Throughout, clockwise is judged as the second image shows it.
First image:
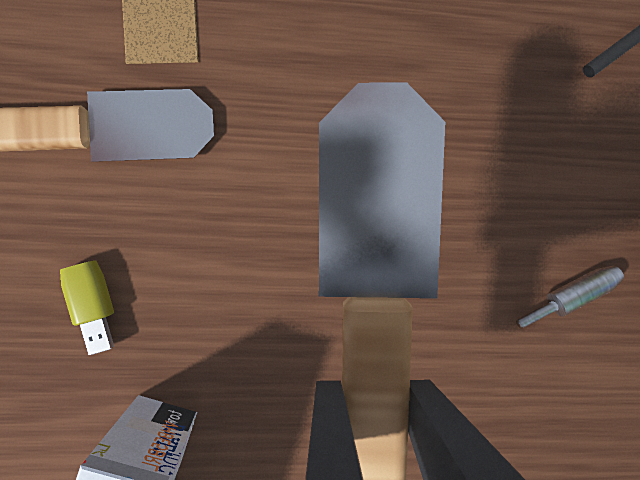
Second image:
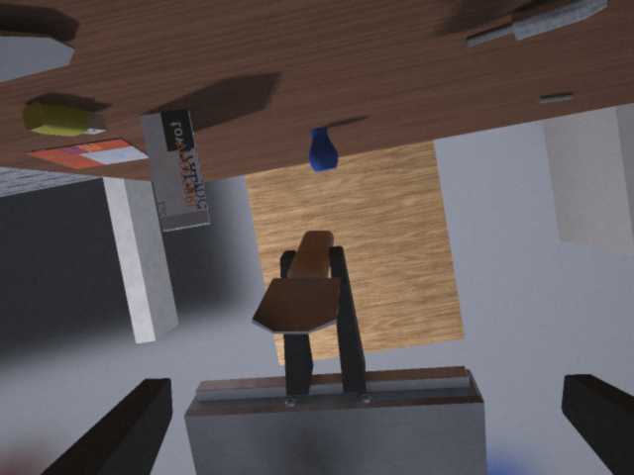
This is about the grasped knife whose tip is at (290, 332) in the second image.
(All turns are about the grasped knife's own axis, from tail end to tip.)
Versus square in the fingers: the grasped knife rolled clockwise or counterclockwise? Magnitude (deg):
clockwise, 4.4 degrees
